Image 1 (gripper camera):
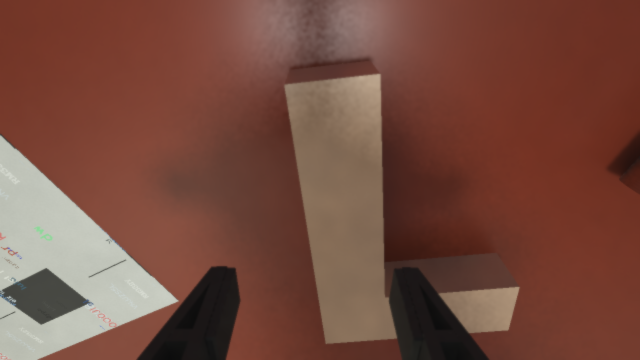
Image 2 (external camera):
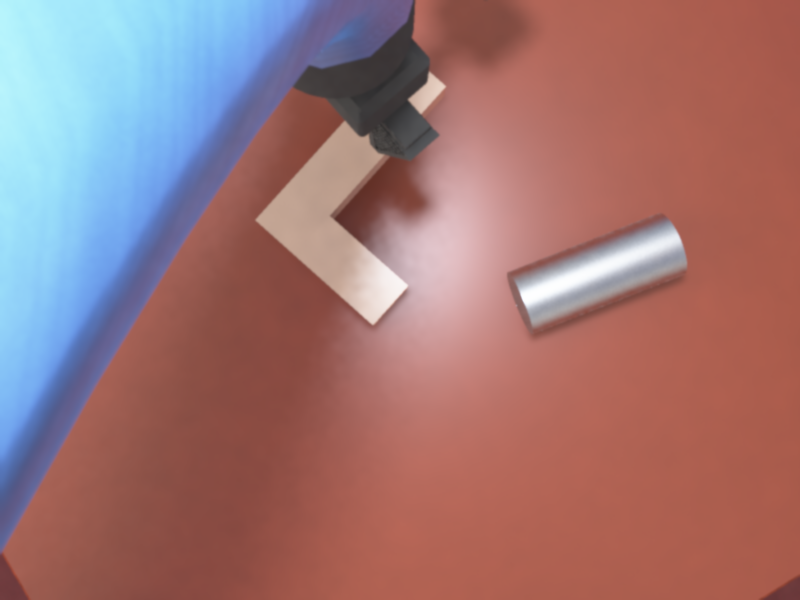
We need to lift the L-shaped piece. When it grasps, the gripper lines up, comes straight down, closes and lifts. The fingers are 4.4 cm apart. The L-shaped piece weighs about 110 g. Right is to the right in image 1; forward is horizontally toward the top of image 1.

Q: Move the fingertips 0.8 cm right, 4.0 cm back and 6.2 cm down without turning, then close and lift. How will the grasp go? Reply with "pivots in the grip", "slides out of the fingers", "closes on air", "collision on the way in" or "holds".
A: collision on the way in

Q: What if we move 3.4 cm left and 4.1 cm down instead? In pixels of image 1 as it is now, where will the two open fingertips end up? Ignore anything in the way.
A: [172, 205] and [284, 206]

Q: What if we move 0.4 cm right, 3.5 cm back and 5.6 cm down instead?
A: [278, 247] and [369, 248]

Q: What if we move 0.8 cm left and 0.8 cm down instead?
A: [218, 264] and [360, 265]

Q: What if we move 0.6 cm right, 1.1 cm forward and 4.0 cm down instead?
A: [272, 181] and [388, 182]

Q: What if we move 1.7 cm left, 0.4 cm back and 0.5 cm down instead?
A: [187, 280] and [331, 280]

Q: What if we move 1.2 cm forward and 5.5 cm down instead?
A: [262, 162] and [368, 163]

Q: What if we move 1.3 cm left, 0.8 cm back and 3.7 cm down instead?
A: [227, 225] and [338, 226]

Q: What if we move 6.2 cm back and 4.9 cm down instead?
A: [273, 298] and [359, 299]
